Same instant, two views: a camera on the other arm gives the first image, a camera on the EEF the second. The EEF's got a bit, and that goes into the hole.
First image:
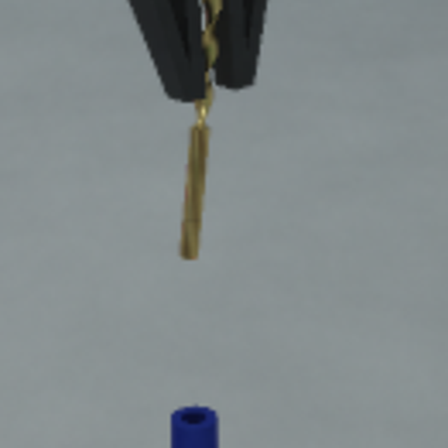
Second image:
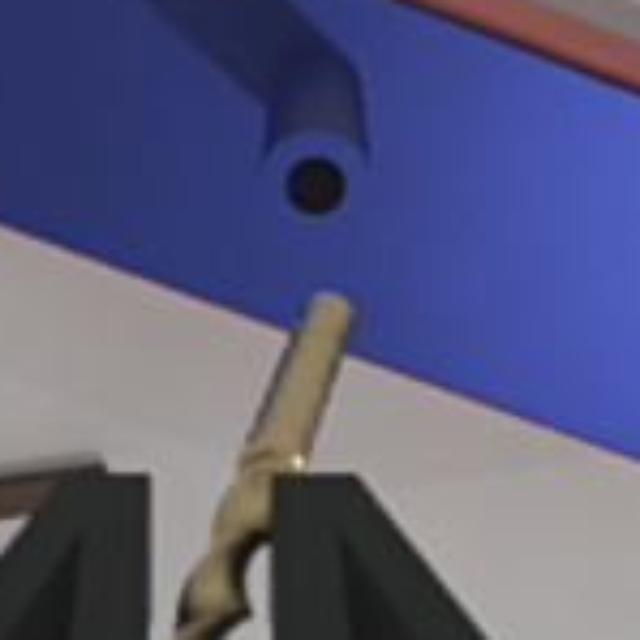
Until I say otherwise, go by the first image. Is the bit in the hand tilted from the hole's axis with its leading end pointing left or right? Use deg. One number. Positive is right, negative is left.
-5.6
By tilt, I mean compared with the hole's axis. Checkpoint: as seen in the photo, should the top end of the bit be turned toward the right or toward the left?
left
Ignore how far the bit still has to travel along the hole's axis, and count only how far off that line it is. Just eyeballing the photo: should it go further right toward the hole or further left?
It should go further right.
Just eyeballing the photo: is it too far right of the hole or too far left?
It's too far left.
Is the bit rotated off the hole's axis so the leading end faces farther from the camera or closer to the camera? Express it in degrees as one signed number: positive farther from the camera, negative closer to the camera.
-5.0
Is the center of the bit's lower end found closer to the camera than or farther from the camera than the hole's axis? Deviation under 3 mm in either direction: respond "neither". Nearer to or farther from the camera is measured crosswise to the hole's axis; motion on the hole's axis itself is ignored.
neither
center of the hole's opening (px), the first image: (194, 417)
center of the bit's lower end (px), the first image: (188, 257)
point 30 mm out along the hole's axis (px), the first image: (192, 273)
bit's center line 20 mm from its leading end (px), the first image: (198, 153)
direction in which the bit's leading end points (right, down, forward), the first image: [-0.11, 0.97, 0.23]
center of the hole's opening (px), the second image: (315, 186)
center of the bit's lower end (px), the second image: (327, 317)
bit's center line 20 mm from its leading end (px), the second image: (282, 436)
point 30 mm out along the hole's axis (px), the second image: (315, 301)
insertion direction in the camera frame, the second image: [0.05, -0.26, 0.97]
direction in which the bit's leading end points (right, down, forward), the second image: [0.18, -0.27, 0.95]
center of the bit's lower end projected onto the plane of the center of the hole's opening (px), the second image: (325, 186)
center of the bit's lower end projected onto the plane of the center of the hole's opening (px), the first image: (190, 418)
